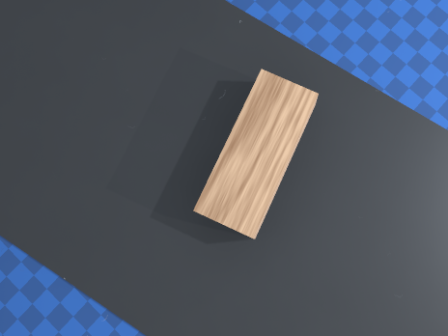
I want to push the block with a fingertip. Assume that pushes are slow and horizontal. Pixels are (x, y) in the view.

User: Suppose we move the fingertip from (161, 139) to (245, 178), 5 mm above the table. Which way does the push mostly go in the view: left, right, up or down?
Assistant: right

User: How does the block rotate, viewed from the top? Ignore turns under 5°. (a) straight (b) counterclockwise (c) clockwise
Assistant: b
